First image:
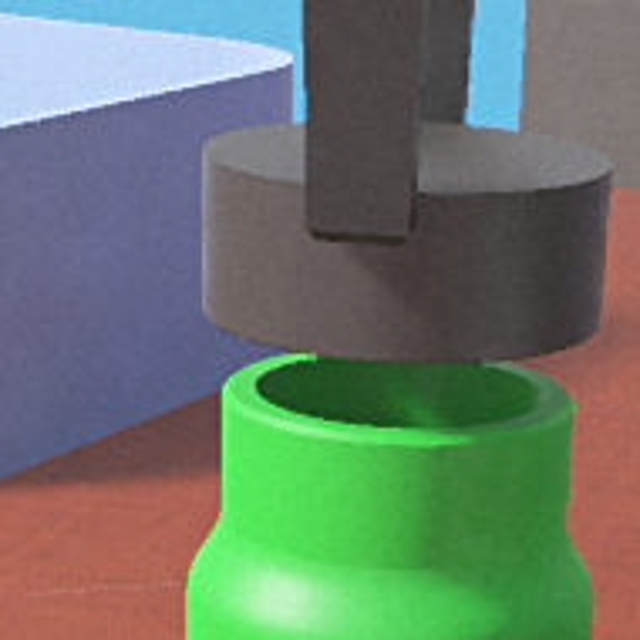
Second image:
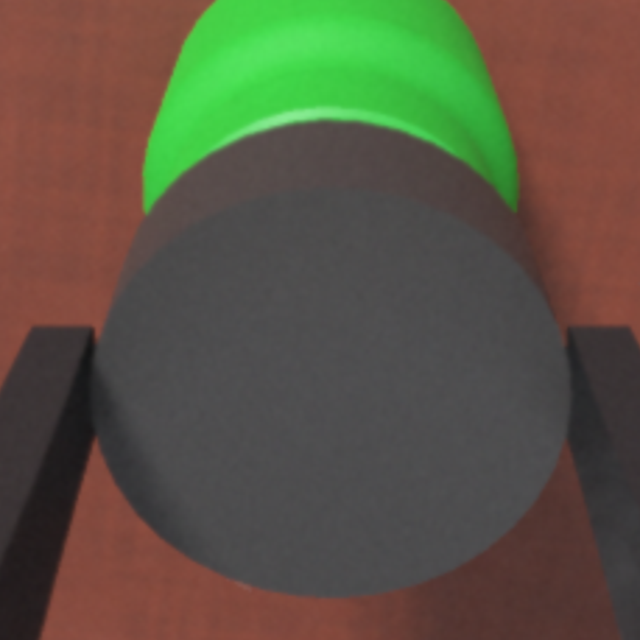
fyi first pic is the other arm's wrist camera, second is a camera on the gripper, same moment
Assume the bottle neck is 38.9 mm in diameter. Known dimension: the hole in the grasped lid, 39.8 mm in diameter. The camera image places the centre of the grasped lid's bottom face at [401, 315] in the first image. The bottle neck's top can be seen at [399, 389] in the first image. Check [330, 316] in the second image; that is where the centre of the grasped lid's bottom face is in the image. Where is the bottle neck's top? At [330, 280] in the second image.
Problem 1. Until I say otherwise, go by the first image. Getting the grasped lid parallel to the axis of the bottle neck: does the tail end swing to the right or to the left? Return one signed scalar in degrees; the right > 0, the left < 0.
0.0

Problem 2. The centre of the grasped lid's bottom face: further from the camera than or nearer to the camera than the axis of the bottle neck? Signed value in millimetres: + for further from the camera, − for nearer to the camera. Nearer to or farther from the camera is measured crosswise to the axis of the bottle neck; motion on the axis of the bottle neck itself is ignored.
0

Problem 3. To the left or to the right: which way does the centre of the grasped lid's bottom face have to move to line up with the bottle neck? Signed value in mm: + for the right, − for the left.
0
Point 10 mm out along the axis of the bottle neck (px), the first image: [402, 297]
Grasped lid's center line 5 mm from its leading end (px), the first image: [403, 268]
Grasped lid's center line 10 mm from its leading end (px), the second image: [330, 368]
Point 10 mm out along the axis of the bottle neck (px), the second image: [330, 326]
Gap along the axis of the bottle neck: 8 mm
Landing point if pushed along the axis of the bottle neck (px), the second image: [330, 280]
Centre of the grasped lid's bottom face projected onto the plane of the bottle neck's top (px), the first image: [399, 389]
